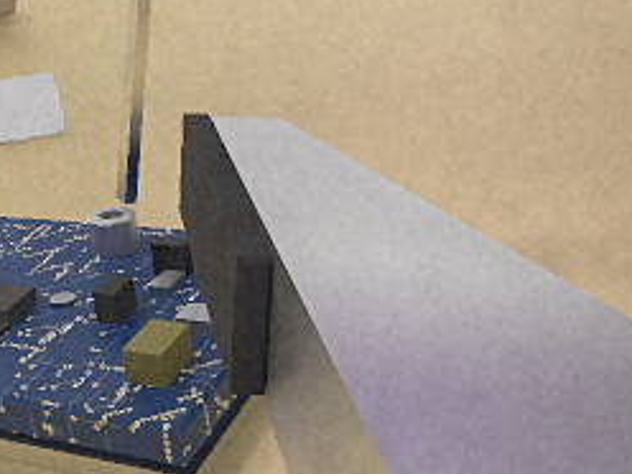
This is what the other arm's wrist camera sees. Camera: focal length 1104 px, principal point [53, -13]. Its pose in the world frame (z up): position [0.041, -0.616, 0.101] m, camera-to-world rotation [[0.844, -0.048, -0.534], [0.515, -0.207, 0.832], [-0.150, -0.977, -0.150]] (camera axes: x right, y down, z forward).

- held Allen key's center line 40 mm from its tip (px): [139, 23]
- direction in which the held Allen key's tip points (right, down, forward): [-0.04, 0.95, 0.30]
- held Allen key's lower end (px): [127, 199]

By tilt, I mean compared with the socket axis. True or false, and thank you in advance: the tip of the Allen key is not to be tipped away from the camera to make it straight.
True

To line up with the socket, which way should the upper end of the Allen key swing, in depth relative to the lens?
Away from the lens

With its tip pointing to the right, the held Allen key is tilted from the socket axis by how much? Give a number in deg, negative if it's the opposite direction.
-10.9

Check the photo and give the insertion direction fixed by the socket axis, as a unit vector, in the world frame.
[0.00, 0.00, -1.00]

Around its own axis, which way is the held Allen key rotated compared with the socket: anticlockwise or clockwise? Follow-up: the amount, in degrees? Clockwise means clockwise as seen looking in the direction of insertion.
Unclear from this view: probably between 8.0° clockwise and 41.0° anticlockwise. I'd look again from closer, or from another side.

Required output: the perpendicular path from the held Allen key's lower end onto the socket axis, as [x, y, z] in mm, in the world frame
[-2.0, -4.4, 0.0]

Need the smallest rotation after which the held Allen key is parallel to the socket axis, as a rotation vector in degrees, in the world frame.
[-2, -14, 0]
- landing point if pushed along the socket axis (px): [128, 206]

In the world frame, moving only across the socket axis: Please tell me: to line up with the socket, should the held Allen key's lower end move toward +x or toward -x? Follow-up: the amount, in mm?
-x, 2.0 mm

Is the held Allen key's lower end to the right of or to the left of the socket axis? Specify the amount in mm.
right, 3.9 mm

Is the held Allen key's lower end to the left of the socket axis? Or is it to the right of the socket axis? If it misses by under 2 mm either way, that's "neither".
right

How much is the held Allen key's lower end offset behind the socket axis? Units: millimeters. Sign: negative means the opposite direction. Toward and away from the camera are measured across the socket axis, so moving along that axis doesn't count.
2.7

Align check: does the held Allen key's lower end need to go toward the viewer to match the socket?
yes
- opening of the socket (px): [111, 214]

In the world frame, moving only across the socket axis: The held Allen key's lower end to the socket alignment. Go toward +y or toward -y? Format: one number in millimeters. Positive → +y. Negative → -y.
-4.4
